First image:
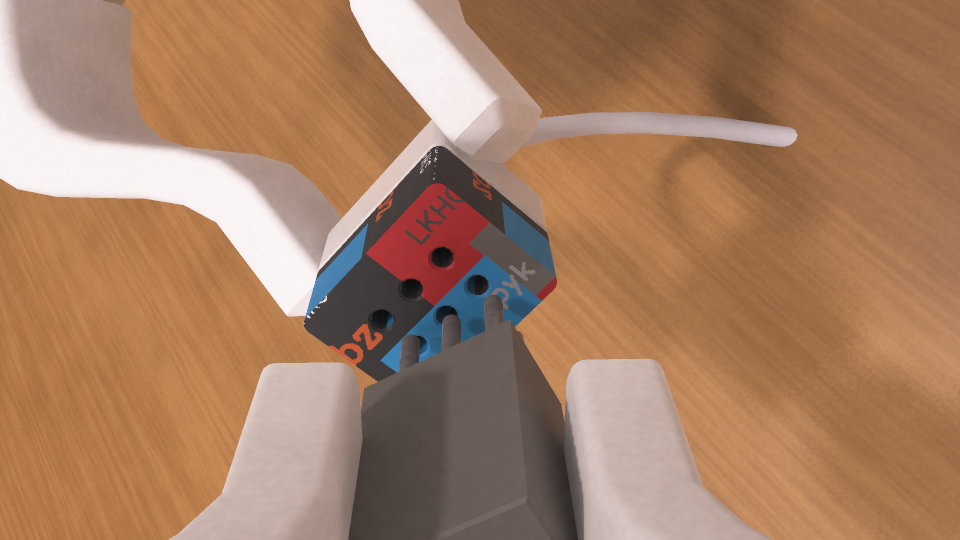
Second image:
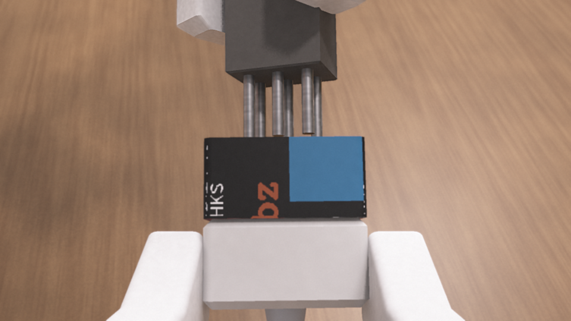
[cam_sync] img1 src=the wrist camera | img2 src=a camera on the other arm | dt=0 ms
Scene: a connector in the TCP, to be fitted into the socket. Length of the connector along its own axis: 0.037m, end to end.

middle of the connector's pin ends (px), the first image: x=462, y=340
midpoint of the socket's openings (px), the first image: x=429, y=303
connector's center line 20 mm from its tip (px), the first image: x=464, y=453
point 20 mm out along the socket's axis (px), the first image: x=423, y=408
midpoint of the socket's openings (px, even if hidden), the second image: x=283, y=146
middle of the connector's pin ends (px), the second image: x=283, y=138
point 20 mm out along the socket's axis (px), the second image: x=282, y=25
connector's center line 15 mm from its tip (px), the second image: x=282, y=51
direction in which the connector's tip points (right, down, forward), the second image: [0.01, 0.99, -0.13]
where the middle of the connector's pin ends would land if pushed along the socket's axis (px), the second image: x=283, y=151
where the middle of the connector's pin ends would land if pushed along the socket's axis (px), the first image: x=462, y=329
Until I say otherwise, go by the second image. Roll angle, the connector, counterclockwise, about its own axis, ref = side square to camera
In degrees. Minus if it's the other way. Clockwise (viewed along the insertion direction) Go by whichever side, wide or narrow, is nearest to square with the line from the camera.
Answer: -19
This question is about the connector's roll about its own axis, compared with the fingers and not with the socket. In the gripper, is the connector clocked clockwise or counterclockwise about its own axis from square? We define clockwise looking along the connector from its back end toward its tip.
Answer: counterclockwise
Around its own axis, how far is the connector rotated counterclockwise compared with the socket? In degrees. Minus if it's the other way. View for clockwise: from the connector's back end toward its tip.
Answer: -20
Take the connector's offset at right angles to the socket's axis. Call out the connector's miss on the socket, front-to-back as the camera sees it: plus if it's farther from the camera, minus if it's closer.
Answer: +5 mm
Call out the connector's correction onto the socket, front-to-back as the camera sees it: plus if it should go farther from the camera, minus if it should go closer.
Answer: -5 mm
